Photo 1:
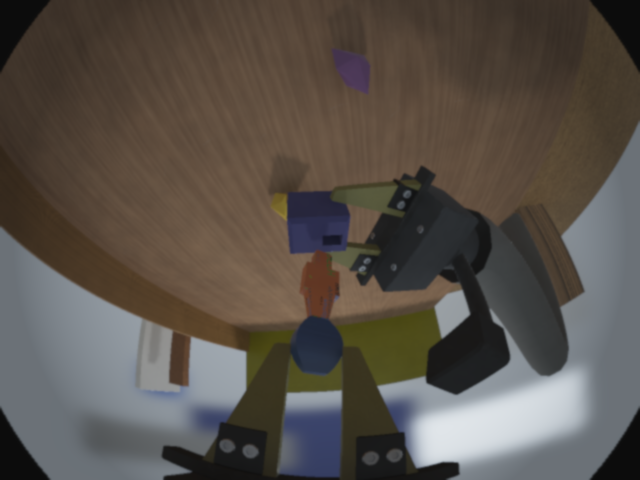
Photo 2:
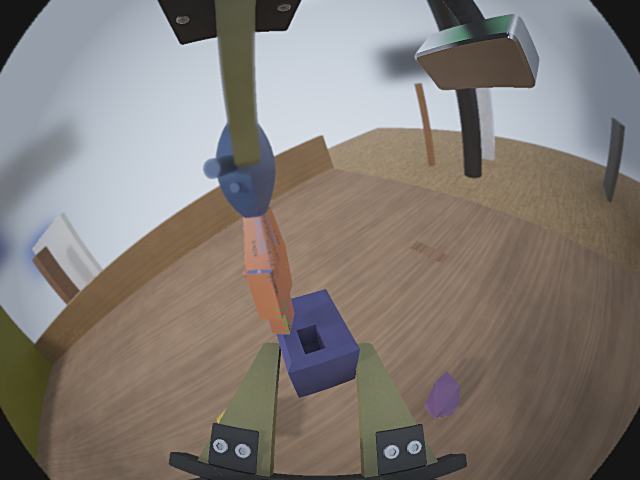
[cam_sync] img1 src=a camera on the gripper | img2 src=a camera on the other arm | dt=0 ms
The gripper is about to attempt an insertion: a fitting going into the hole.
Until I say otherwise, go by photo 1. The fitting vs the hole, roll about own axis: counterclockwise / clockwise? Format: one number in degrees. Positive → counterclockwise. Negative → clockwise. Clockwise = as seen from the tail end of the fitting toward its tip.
-23
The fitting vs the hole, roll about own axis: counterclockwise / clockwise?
clockwise
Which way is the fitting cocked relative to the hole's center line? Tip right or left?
right
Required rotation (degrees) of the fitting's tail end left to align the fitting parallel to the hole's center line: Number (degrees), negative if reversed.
-8
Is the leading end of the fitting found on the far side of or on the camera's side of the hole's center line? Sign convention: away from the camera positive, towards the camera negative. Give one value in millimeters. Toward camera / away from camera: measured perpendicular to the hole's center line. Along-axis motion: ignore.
6.0
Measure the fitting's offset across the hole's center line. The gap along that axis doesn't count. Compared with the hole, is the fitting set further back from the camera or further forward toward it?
Further back
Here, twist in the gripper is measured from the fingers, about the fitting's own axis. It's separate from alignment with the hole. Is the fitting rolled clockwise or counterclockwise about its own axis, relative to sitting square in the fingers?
clockwise
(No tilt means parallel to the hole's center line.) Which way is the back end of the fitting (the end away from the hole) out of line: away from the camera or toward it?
Toward it
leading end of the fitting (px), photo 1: (321, 254)
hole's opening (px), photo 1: (332, 240)
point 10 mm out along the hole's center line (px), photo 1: (335, 253)
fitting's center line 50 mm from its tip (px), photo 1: (317, 339)
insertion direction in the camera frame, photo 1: [-0.10, -0.65, 0.75]
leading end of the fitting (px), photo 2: (284, 326)
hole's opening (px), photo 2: (310, 338)
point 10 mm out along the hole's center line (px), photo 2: (307, 321)
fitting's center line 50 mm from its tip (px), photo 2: (251, 177)
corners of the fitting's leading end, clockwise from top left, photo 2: (280, 318), (293, 319), (289, 334), (276, 334)
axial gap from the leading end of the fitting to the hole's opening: 3.2 mm
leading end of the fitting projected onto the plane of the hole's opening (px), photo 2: (286, 331)
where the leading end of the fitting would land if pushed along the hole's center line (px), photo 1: (321, 250)
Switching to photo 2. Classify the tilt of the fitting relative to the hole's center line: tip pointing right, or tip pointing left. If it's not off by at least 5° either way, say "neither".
neither
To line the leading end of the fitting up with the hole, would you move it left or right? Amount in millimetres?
right, 7.7 mm
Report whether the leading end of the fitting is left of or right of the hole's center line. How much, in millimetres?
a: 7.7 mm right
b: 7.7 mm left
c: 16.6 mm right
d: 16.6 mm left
b
